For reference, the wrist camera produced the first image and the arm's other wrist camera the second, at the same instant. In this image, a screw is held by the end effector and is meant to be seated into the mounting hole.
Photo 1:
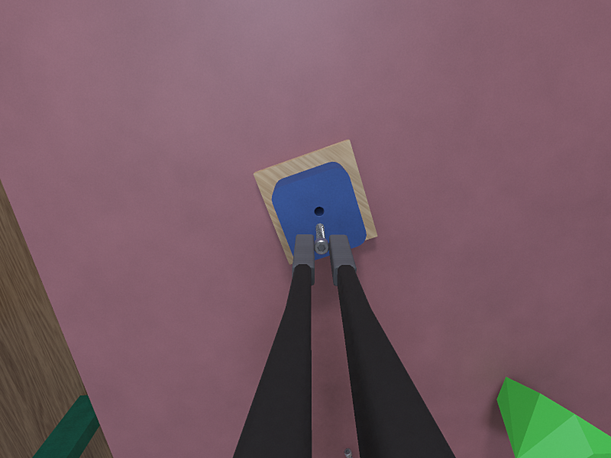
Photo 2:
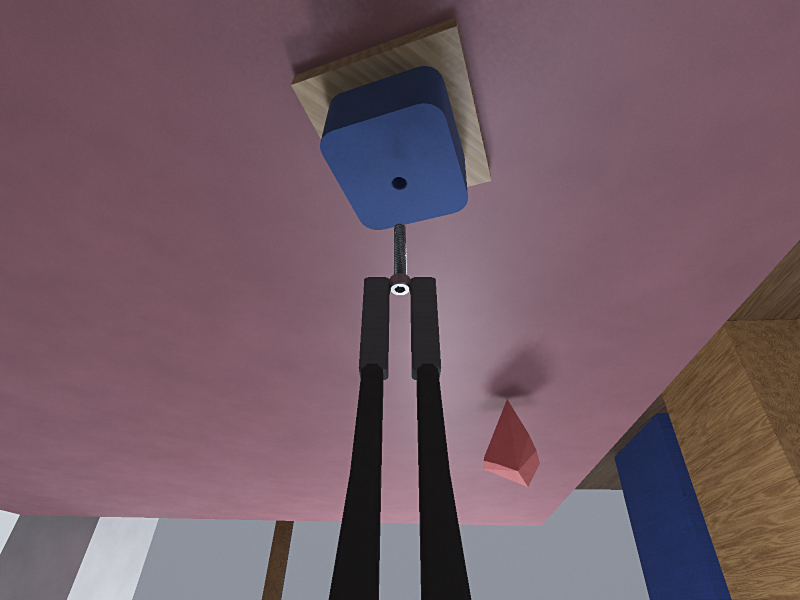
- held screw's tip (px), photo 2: [399, 227]
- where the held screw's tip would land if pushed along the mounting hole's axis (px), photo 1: [317, 213]
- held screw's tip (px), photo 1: [319, 227]
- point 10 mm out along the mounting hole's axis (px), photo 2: [398, 202]

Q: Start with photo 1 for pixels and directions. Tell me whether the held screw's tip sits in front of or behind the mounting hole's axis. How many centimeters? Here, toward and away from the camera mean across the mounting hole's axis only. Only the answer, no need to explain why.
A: behind, 0.06 cm

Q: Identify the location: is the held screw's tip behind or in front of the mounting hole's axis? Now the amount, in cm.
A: behind, 0.06 cm
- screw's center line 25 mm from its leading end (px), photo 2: [399, 287]

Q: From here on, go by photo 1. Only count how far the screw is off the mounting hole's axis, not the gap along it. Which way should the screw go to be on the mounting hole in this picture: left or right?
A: right

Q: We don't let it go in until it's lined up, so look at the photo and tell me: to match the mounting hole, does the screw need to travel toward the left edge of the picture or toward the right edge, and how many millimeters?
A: Toward the right edge, 1.2 mm
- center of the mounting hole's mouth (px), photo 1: [319, 211]
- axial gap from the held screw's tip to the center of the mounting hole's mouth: 2.30 cm
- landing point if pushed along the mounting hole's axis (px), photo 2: [402, 181]
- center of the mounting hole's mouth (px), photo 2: [399, 183]

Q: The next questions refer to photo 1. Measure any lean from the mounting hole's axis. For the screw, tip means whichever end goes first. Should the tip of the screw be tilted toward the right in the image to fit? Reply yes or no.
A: no

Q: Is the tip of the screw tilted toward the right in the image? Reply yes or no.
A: yes
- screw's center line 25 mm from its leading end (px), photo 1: [321, 247]

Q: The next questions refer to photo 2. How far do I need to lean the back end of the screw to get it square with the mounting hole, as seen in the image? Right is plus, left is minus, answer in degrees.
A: -2.0°

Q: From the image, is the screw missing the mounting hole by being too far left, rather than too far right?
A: No

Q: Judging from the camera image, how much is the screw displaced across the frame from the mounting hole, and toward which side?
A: 1.0 mm toward the right
